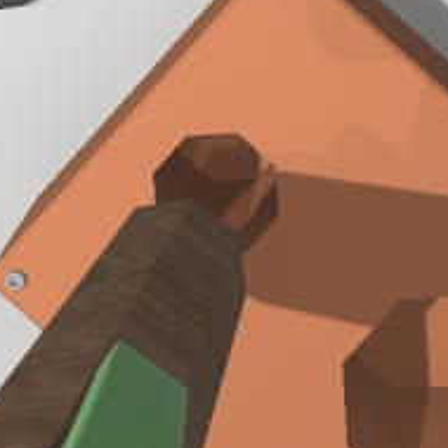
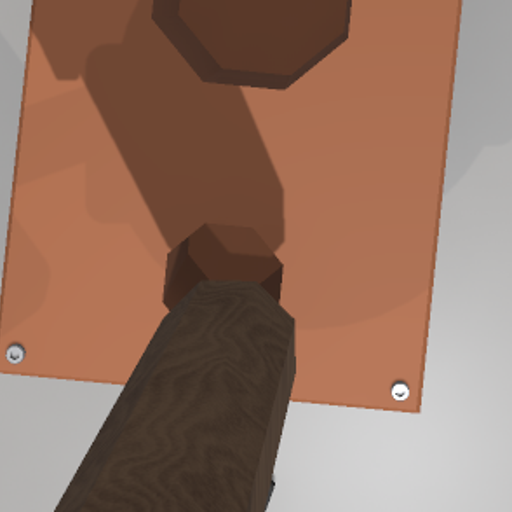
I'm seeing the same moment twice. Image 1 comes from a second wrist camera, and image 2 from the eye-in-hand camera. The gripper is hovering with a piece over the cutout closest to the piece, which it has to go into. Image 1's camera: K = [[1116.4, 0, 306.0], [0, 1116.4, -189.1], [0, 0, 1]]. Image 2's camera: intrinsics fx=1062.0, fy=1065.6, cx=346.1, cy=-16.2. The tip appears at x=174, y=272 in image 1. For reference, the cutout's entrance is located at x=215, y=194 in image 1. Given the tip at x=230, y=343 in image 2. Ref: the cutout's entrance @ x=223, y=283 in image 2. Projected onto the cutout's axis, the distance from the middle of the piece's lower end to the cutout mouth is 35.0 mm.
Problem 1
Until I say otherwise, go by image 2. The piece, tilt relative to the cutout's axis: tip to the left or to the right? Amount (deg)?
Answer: 3° right
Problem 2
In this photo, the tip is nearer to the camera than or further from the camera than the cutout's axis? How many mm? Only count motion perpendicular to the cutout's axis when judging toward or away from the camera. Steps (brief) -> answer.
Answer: Image 2: tip at x=230, y=343, cutout at x=223, y=283
Image 1: tip at x=174, y=272, cutout at x=215, y=194
Let g be the gap along the axis, d the offset away from image 2's camera, and s the offset to the right in image 2
s ≈ 5.3 mm
In image 2 it looks 10.6 mm out along the axis: 0.27 g + 0.96 d - 0.04 s = 10.6
In image 1 it looks 15.6 mm out along the axis: 0.36 g - 0.59 d + 0.72 s = 15.6
Solving: g = 35.0 mm, d = 1.4 mm
So: 1.4 mm further
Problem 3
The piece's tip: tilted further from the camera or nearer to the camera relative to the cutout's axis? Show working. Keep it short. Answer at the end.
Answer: If it were straight, the piece would be seen about 19° from end-on
It's seen about 25° from end-on
Its tail end leans 25 - 19 = 6° further from the camera, so its tip points nearer to the camera
So: Nearer
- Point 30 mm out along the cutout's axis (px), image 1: x=202, y=250
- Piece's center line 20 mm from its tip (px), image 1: x=156, y=308
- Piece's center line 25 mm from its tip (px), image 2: x=207, y=402
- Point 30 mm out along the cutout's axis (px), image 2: x=209, y=322
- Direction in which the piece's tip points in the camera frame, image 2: [0.06, -0.09, 0.99]
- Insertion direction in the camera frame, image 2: [-0.02, 0.01, 1.00]
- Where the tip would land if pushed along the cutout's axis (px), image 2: x=242, y=295
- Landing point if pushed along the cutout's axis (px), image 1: x=193, y=204
